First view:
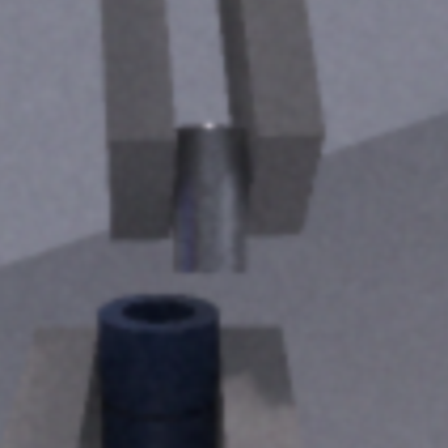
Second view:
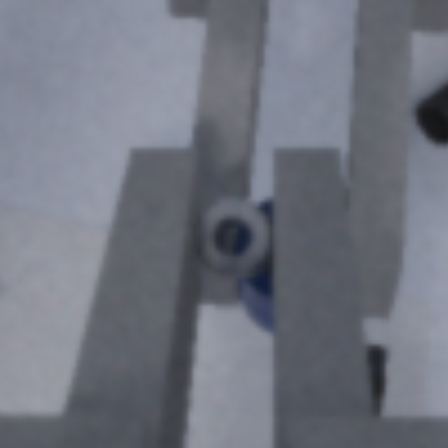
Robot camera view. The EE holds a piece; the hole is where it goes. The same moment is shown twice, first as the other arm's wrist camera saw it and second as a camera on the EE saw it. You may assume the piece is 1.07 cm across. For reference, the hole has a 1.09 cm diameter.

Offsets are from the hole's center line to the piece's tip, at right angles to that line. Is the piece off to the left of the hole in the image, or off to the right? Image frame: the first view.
It's off to the right.
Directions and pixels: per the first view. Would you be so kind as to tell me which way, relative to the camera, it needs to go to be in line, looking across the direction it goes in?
Toward the camera
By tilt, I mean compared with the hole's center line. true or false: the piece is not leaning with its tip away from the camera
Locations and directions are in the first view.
true
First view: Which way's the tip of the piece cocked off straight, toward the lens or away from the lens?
Toward
